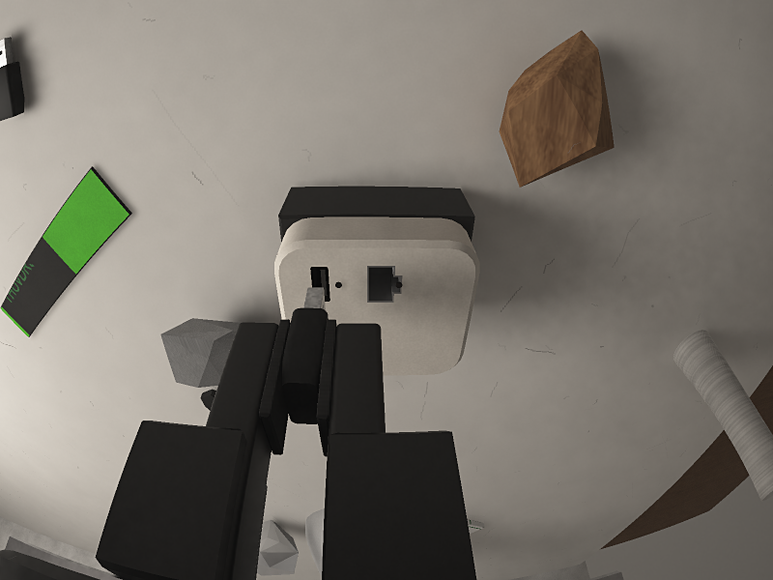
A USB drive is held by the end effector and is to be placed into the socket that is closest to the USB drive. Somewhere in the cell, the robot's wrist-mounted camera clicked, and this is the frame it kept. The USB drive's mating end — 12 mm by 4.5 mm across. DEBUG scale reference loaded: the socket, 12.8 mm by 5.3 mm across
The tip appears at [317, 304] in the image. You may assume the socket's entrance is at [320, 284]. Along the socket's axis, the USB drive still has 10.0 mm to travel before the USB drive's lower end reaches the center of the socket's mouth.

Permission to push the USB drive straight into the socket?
Yes. It's lined up and straight, so slide it straight in.
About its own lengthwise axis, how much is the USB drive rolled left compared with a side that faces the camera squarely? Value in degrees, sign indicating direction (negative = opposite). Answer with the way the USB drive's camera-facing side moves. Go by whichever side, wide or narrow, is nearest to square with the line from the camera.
11
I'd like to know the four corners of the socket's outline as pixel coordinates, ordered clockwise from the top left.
[310, 266], [328, 266], [330, 301], [313, 301]
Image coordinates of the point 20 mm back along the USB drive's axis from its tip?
[309, 355]
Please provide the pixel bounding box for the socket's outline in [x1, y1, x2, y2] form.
[310, 266, 330, 301]
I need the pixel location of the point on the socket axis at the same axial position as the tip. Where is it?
[317, 305]
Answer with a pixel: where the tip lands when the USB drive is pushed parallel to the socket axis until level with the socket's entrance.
[320, 283]
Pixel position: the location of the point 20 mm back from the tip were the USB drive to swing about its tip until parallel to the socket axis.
[309, 355]
